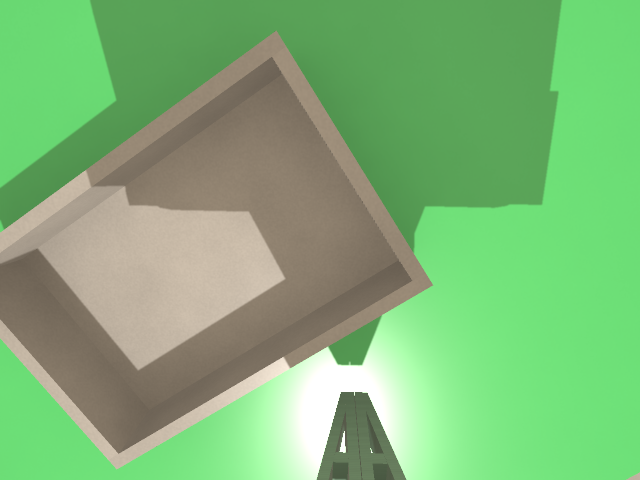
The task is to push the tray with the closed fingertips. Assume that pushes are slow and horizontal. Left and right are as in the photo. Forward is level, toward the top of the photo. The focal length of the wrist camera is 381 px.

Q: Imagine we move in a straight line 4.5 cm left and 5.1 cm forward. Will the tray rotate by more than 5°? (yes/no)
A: yes

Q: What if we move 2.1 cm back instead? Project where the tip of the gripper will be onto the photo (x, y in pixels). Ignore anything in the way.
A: (353, 456)
